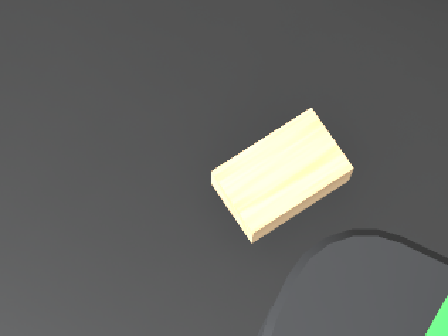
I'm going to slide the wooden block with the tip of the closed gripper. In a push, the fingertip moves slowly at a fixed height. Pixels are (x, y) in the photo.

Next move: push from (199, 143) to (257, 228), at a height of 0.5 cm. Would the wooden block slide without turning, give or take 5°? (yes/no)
no
